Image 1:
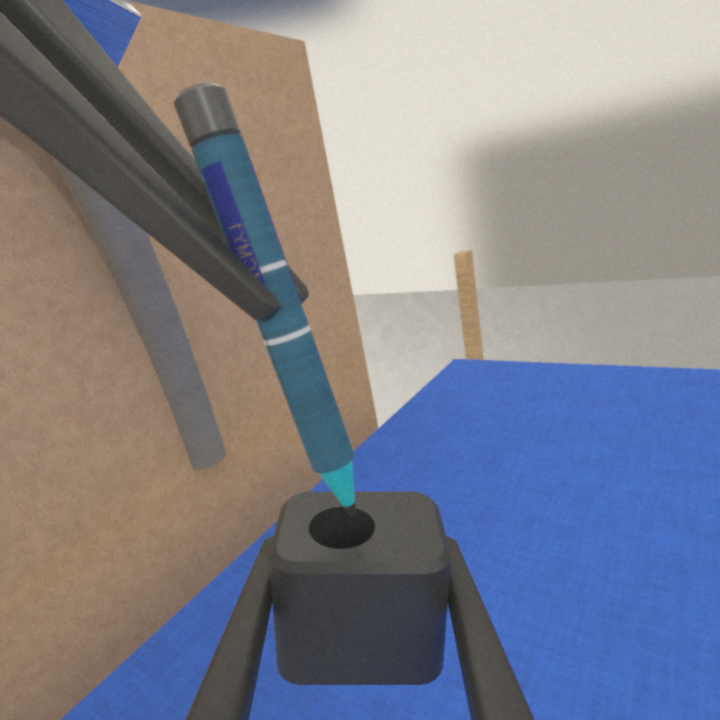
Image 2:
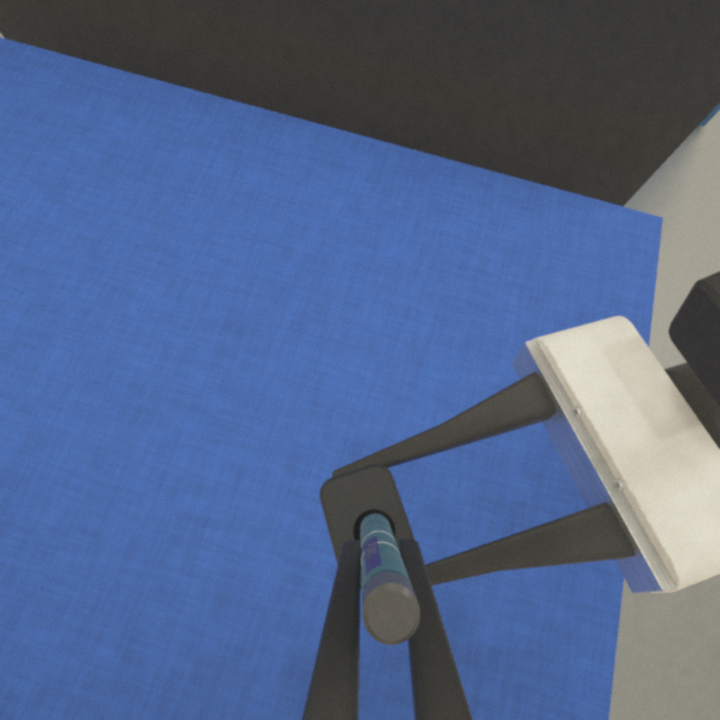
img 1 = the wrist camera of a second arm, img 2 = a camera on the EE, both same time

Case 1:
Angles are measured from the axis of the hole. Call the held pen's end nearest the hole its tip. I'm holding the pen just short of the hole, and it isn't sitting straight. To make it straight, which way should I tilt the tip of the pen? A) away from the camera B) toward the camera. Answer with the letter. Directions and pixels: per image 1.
A
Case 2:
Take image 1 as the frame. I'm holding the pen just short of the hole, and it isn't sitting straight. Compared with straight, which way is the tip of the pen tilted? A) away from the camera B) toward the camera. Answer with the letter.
B
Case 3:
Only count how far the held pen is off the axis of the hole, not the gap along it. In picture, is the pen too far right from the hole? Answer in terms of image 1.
Yes
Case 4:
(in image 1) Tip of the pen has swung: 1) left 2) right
2
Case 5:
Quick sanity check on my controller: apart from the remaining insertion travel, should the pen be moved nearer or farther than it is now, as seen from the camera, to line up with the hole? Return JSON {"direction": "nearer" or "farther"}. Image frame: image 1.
{"direction": "farther"}
